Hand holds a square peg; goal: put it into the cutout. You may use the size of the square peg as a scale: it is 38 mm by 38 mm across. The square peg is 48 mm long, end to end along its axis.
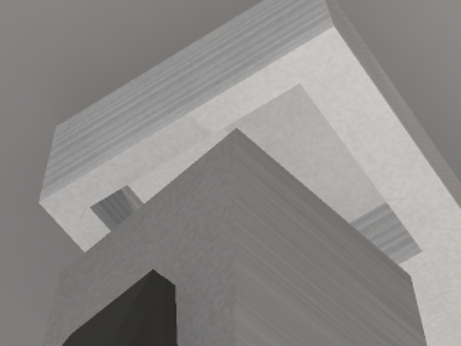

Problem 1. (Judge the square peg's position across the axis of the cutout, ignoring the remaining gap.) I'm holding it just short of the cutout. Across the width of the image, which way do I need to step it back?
To the right.

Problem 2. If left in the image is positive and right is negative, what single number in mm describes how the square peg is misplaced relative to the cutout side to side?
+4.4 mm

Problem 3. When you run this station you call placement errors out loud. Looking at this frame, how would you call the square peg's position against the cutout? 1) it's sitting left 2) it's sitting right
1

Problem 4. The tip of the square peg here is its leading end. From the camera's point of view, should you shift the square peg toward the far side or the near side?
The near side

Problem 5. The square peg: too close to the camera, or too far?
Too far

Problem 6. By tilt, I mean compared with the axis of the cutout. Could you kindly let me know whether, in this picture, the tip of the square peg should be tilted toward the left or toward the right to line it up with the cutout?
The tip should be tilted toward the left.

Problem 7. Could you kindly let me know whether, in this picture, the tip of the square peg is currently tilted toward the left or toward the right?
The tip is tilted toward the right.

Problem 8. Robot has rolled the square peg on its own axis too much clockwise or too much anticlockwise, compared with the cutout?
anticlockwise

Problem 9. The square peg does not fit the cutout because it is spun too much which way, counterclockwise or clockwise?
counterclockwise

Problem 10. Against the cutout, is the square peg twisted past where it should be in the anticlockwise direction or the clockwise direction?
anticlockwise
